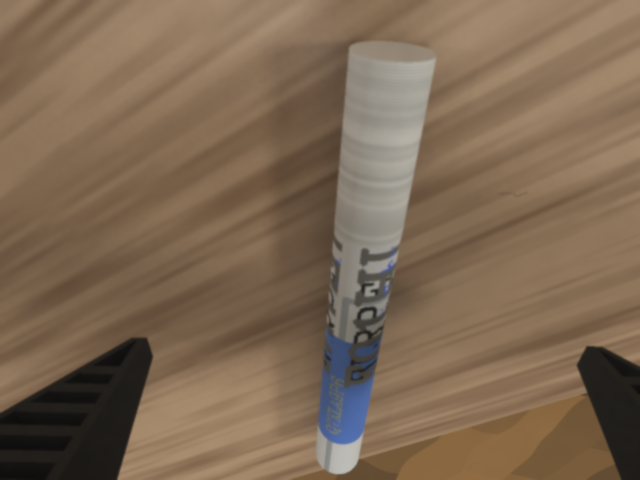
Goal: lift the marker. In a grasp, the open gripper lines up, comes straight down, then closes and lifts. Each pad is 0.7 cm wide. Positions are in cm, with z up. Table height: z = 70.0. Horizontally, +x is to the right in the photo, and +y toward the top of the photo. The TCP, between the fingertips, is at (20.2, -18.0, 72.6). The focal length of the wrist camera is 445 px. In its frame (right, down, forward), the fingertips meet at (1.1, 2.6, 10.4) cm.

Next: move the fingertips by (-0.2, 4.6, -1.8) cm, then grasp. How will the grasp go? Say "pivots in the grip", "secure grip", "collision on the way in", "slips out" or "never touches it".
secure grip
